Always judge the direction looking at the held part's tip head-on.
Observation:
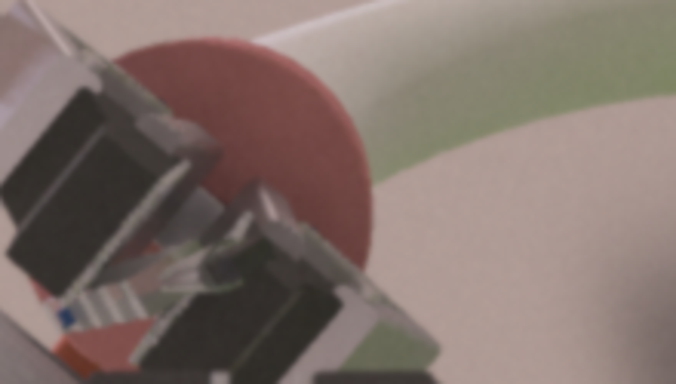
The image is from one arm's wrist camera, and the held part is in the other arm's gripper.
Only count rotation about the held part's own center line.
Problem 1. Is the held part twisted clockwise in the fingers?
yes

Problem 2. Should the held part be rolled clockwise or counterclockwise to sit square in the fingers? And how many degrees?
counterclockwise, 18 degrees
